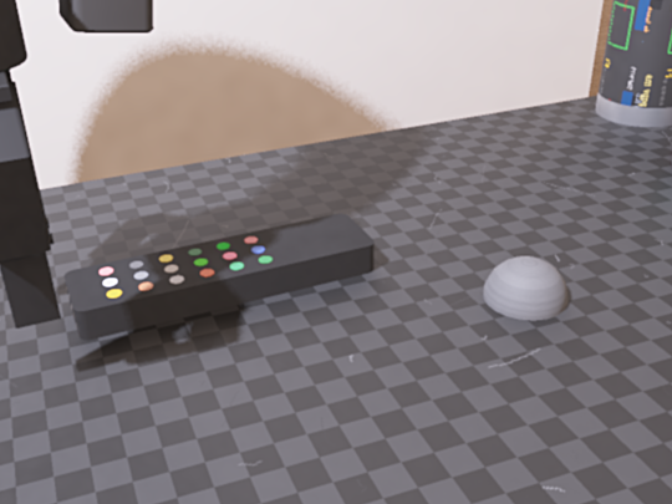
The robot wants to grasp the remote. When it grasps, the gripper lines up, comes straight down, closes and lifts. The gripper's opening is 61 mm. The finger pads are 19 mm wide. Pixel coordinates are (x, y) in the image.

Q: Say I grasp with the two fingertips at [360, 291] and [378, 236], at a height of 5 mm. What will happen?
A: It slips out as the fingers close.
